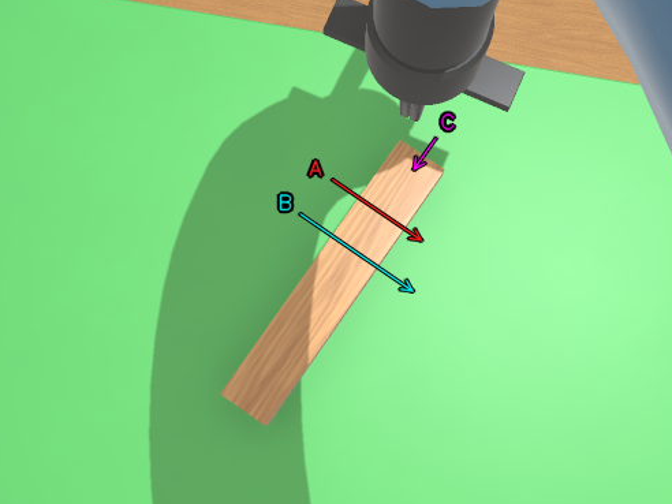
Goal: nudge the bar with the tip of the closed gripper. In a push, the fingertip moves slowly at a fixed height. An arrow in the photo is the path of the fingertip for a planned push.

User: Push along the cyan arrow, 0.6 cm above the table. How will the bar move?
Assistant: It slides, and turns clockwise by about 35° (seen from above).
